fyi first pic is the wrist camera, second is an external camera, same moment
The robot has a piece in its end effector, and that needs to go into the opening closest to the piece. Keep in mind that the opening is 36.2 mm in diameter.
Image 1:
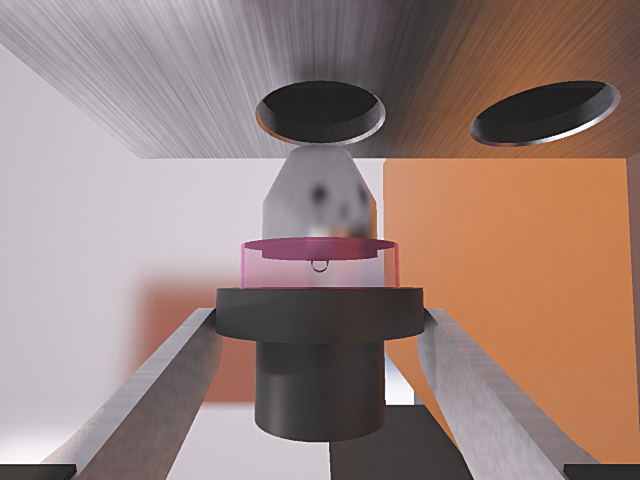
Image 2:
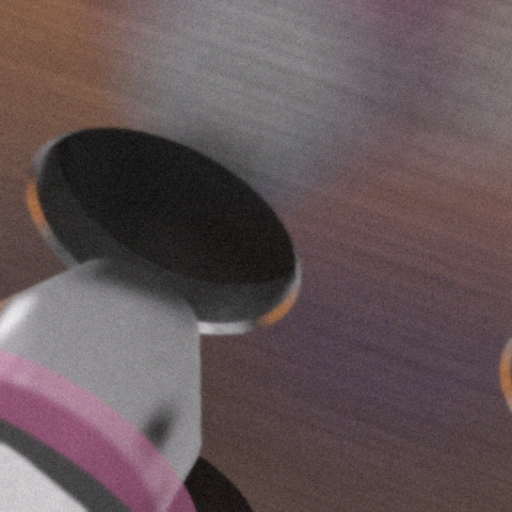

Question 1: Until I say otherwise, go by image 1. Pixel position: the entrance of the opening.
[320, 119]
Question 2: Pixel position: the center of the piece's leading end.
[319, 155]
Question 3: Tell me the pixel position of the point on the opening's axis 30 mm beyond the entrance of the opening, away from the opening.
[320, 217]
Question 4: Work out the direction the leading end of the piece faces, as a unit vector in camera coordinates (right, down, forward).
[0.00, -0.99, 0.12]
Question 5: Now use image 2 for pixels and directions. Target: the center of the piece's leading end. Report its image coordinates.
[136, 307]
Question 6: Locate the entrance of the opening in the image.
[160, 234]
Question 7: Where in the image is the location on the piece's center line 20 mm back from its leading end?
[61, 427]
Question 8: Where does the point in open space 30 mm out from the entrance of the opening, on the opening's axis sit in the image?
[65, 414]
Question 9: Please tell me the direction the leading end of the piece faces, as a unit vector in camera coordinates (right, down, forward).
[0.46, -0.70, 0.55]
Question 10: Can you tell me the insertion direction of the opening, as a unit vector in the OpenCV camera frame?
[0.40, -0.72, 0.57]
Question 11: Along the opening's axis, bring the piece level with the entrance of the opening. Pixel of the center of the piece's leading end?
[173, 237]
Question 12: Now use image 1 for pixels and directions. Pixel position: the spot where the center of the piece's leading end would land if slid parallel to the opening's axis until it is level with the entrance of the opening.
[319, 116]
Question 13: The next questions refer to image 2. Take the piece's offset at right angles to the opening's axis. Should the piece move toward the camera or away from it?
away
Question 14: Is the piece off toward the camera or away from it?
toward
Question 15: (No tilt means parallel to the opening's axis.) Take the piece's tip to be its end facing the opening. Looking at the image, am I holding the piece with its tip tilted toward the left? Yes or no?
No
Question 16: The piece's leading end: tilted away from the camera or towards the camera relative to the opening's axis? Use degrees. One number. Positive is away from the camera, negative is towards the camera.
-1
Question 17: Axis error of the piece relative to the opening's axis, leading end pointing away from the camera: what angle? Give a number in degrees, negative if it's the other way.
-1
